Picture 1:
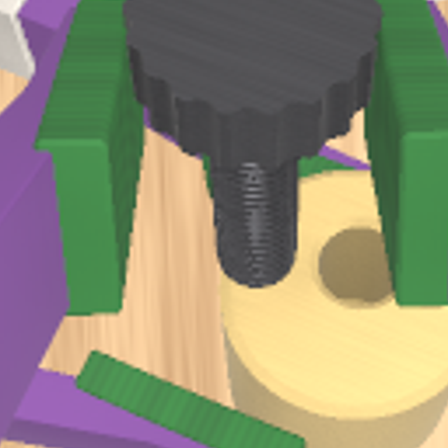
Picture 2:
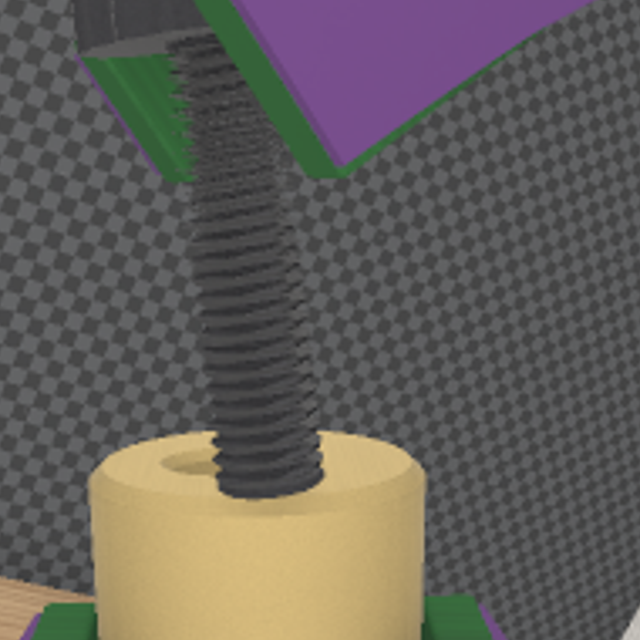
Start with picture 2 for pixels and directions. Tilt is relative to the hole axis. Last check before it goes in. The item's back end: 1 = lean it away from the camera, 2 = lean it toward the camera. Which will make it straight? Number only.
1

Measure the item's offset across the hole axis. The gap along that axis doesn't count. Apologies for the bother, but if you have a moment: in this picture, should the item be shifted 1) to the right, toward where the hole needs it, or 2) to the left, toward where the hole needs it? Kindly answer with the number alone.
2

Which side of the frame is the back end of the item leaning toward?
Left

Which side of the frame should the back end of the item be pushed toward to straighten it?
Right

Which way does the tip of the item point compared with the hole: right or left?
Right

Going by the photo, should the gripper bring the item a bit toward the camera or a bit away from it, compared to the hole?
A bit away from the camera, 14.6 mm.
